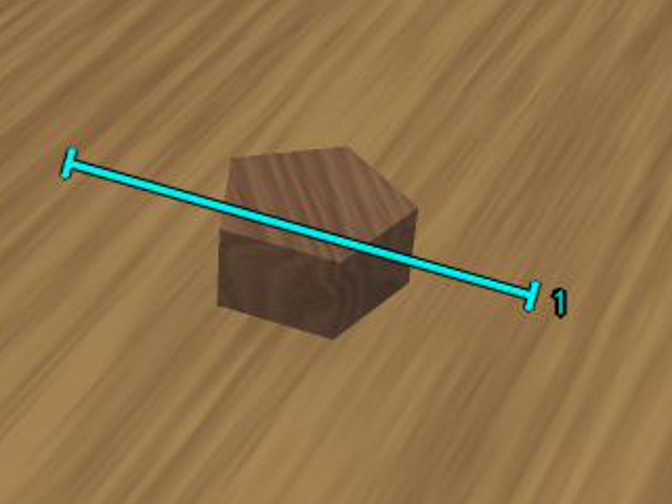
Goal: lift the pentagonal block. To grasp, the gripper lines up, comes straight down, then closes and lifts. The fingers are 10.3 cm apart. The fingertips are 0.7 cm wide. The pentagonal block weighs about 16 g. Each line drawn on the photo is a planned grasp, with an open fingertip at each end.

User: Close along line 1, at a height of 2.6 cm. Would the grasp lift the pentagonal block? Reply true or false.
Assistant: false
